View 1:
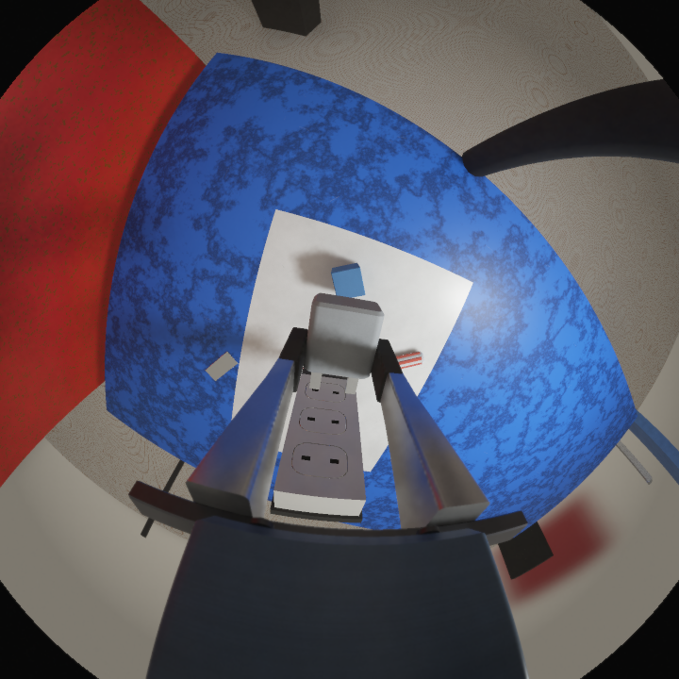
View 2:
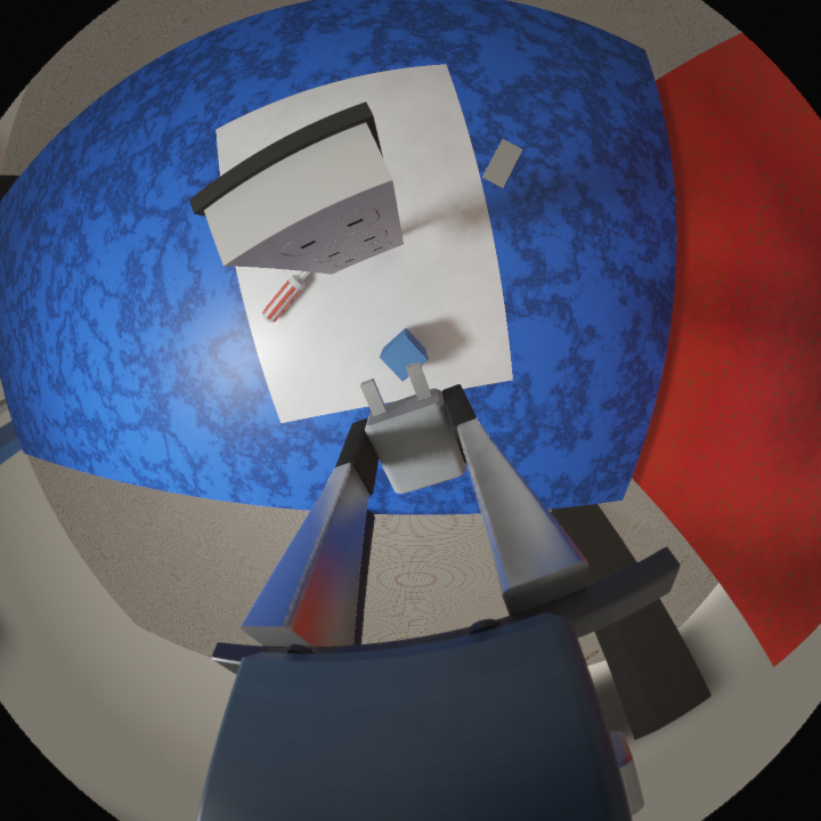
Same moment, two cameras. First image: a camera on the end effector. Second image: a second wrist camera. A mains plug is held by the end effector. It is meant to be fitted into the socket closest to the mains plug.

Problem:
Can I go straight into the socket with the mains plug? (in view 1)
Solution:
Yes. It's lined up and straight, so guide it straight in.
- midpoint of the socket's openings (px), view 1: (320, 459)
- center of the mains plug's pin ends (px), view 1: (332, 390)
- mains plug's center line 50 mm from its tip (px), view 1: (346, 313)
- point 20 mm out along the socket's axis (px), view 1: (323, 442)
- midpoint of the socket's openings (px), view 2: (331, 233)
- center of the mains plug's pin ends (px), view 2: (389, 373)
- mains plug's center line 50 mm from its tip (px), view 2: (426, 463)
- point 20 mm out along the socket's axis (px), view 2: (348, 274)
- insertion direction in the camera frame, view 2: [-0.36, -0.86, -0.36]
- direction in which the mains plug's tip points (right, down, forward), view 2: [-0.35, -0.87, -0.36]
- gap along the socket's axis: 66.6 mm
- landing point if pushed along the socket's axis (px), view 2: (331, 233)
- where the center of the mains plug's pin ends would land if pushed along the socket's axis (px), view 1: (320, 459)
